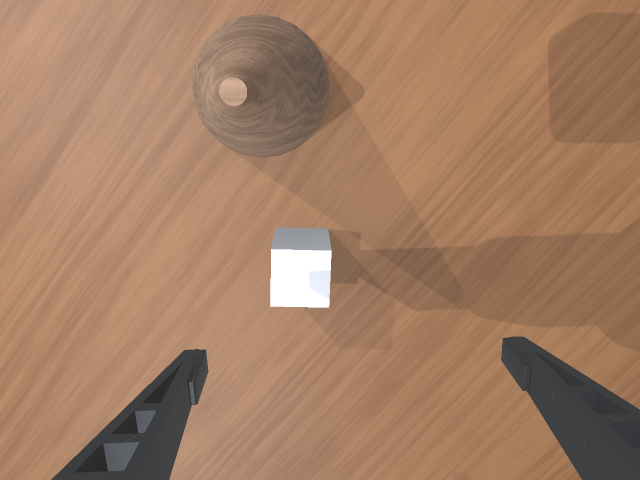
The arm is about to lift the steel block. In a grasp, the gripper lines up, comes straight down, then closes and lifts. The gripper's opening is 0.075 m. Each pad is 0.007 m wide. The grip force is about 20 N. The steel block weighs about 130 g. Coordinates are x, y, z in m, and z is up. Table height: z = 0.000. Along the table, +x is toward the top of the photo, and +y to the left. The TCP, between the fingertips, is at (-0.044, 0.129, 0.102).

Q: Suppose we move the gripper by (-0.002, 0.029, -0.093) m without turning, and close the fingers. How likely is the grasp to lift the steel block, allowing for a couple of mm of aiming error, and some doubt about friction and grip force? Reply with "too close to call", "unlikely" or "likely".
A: likely

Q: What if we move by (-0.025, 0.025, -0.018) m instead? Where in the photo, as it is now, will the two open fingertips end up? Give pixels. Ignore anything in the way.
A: (139, 406) and (389, 396)

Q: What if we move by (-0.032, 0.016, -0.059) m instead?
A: (198, 357) and (395, 349)

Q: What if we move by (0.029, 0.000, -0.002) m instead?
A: (201, 251) and (510, 239)

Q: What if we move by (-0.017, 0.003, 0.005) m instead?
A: (198, 429) and (491, 416)

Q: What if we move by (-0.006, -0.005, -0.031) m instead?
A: (241, 327) and (478, 318)

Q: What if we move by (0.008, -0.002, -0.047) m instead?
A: (236, 267) and (458, 259)

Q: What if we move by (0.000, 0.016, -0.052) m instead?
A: (188, 285) and (402, 277)
